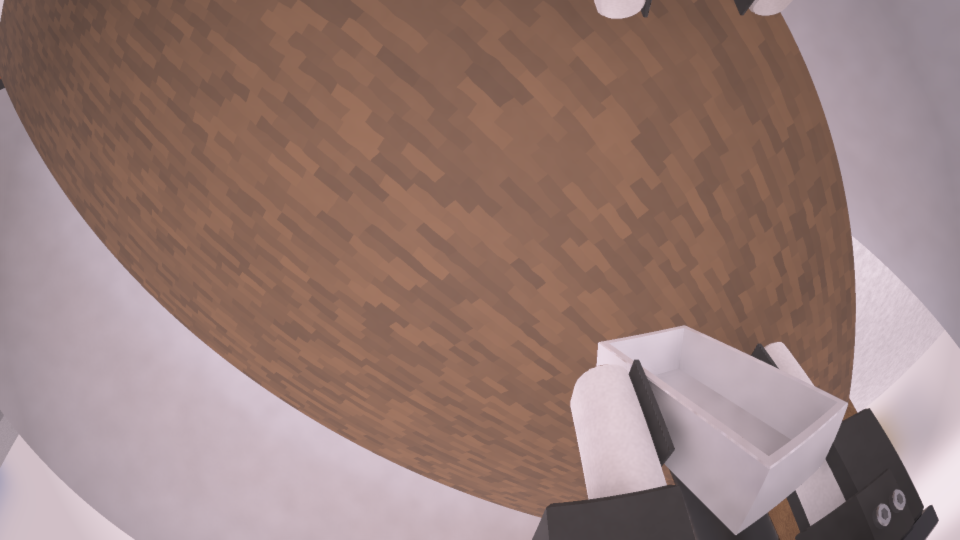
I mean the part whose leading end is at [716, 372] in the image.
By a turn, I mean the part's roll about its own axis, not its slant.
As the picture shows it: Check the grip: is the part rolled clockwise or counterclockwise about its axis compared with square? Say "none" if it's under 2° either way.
Counterclockwise
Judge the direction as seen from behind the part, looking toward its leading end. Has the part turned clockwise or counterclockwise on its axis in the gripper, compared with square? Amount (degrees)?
11° clockwise
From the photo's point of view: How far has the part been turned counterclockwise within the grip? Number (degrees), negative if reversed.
11
